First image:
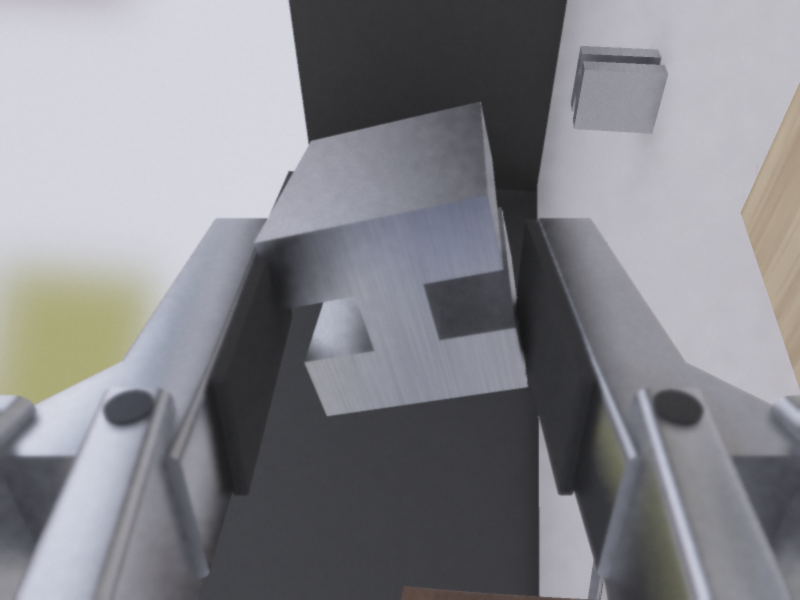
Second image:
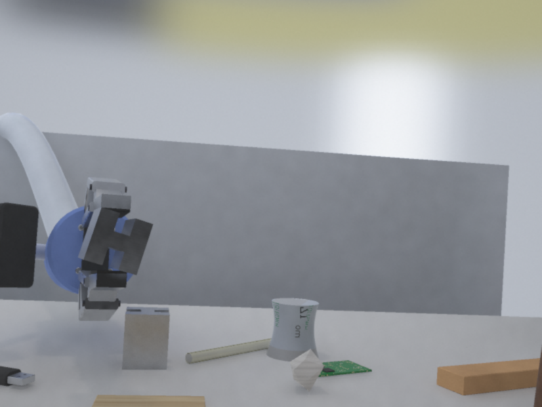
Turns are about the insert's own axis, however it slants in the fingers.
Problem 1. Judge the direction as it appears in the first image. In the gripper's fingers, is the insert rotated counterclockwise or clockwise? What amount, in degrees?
Counterclockwise, 14.6 deg

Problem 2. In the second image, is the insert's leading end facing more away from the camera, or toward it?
Toward

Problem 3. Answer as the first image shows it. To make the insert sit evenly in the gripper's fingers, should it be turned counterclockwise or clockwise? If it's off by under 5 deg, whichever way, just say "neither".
Clockwise

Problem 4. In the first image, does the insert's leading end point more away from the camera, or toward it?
Away
